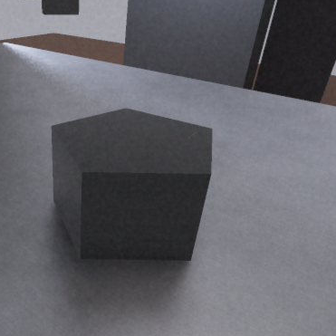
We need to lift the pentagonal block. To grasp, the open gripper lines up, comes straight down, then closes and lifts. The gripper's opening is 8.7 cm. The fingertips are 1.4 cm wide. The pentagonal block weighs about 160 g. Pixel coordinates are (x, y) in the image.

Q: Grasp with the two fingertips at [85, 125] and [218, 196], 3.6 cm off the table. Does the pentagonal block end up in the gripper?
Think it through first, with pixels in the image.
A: Way in: clear.
The fingers overlap it by 0.7 cm from their tips.
Width at the pads: 7.5 cm
Once gripped, the pads press on it head-on.
Weight: about 160 g
Center of mass: [131, 178], 0.2 cm horizontally from the middle of where it's gripped
The pads can hold that.
Answer: Yes
